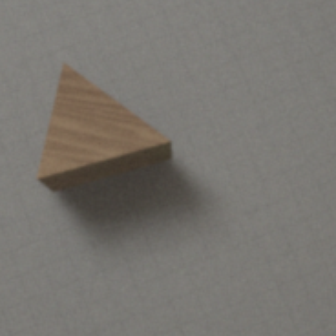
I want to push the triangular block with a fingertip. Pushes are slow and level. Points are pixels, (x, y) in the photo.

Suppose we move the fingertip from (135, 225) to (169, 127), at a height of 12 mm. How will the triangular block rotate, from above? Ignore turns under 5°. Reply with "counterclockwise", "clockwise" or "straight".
counterclockwise
